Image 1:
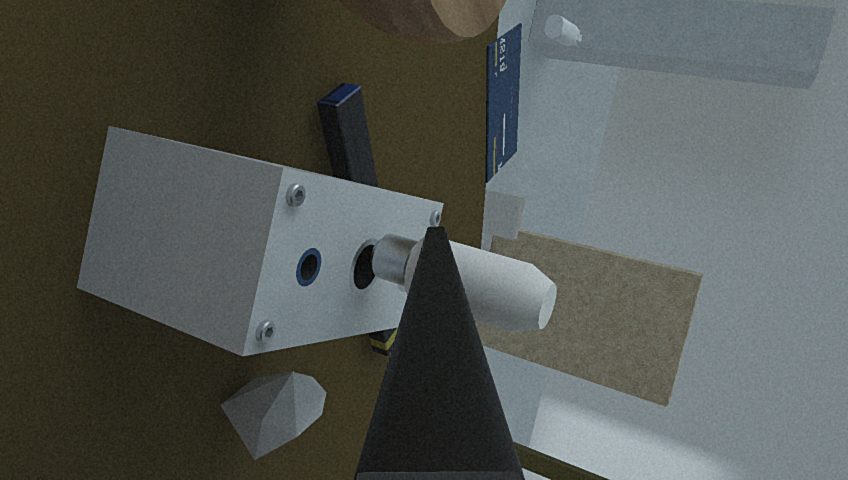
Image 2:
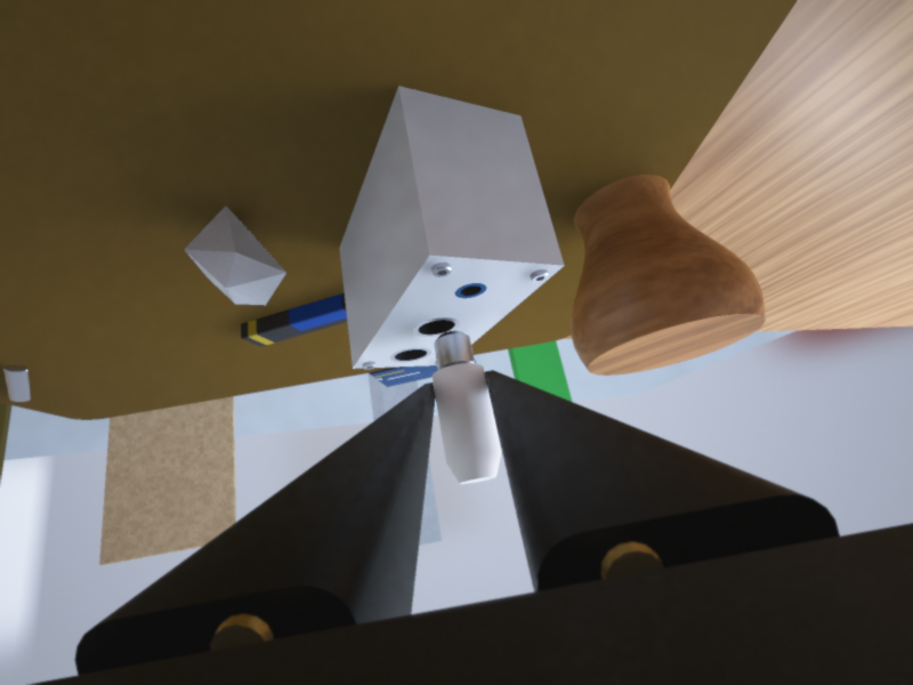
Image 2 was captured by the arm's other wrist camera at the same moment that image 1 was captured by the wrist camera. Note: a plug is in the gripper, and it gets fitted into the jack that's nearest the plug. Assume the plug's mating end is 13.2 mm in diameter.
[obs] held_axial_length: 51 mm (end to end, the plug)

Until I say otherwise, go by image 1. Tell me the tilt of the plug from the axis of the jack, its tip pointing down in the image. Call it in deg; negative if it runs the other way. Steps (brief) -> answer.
Tip at (379,253)
50 mm back along its center line: (545,305)
If it were straight, that would be at (547,302)
The difference has a component of 3.7 px down in the image
At about 3.98 px/mm, that's 3.7 / 3.98 = 0.9 mm
Its rear end leans asin(0.9 / 50) = 1° that way, so its tip points up in the image
=> -1
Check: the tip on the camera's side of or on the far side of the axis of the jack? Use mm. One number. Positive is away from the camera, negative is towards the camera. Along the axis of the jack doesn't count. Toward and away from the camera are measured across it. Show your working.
Image 1: tip at (379,253), jack at (366,267)
Image 2: tip at (450,336), jack at (436,327)
Let g be the gap along the axis, d the offset away from image 1's camera, and s the offset downward in image 1
s ≈ -4.7 mm
In image 1 it looks 2.5 mm out along the axis: 0.87 g + 0.49 d + 0.01 s = 2.5
In image 2 it looks 4.5 mm across the axis (right is positive): -0.55 d - 0.83 s = 4.5
Solving: g = 3.5 mm, d = -1.1 mm
=> -1.1
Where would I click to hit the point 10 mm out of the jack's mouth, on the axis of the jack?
(396,276)
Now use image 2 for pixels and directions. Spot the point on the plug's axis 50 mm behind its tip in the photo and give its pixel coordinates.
(477,478)
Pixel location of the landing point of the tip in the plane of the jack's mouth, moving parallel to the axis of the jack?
(449,327)
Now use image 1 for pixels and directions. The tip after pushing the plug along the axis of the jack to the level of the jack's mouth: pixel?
(369,250)
